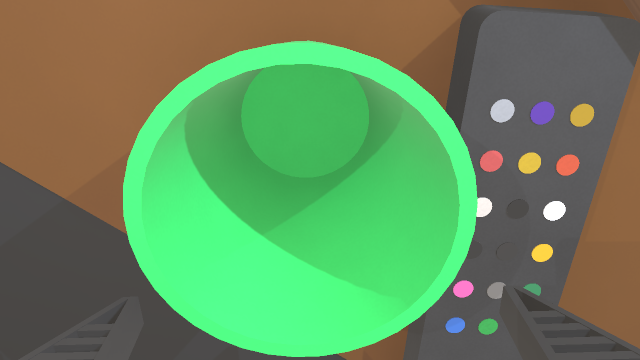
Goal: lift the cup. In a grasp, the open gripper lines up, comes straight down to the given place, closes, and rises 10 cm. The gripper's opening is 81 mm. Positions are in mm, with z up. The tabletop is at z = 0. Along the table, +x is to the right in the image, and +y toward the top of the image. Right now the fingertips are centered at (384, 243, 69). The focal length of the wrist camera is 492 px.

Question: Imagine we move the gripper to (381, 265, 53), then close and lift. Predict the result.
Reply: It's held firmly, and lifts cleanly.
